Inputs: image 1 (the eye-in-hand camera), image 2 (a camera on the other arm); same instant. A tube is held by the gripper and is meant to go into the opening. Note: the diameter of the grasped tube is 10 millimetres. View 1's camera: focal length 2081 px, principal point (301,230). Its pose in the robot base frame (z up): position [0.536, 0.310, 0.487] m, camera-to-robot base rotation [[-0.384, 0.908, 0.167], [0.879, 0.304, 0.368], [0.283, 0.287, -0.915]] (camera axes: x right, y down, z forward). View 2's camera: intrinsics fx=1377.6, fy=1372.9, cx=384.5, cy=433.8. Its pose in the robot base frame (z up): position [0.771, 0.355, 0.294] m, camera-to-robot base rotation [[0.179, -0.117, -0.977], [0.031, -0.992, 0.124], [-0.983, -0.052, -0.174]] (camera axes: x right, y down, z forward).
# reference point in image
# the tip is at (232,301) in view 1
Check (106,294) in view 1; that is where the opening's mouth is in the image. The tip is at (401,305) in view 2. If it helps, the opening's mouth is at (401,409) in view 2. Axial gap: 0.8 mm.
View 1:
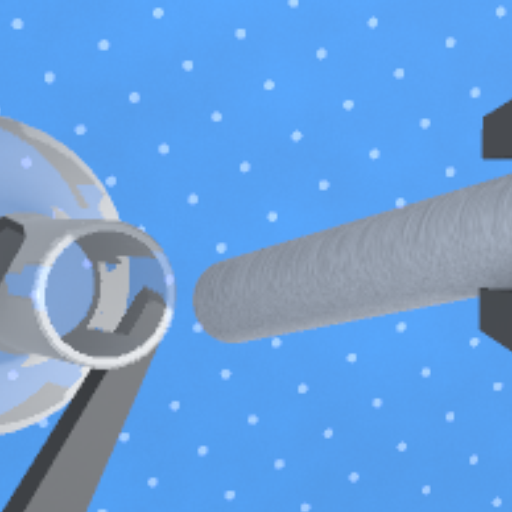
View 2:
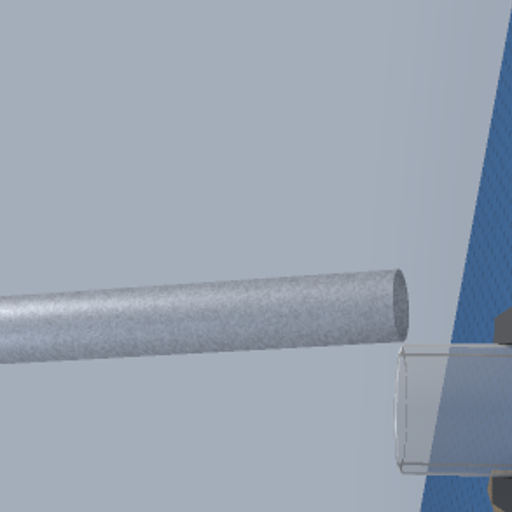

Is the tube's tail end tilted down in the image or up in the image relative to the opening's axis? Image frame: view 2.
Down

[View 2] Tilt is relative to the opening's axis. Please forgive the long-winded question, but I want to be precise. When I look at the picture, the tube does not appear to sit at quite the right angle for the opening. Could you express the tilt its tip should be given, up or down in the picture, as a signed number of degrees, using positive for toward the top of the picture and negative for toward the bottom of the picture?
-4°

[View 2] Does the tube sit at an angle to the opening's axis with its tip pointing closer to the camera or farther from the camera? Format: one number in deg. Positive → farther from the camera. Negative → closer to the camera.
-7

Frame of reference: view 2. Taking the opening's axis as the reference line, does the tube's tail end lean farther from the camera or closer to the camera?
Farther

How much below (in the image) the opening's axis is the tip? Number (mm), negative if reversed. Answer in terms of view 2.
-14.0

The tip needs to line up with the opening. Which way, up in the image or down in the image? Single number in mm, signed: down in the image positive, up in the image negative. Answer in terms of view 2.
14.0

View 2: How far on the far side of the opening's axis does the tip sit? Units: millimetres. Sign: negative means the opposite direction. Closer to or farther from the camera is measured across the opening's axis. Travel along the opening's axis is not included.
6.4

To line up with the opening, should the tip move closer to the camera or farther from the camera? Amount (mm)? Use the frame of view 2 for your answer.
Closer, 6.4 mm
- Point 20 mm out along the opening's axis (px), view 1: (161,302)
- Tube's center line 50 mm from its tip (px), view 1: (411,257)
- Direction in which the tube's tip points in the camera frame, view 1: [-0.38, 0.12, 0.92]
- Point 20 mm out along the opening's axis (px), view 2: (253,407)
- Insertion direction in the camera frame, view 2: [0.99, 0.02, -0.12]
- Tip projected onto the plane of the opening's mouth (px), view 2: (406,305)
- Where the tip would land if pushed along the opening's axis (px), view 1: (230,301)
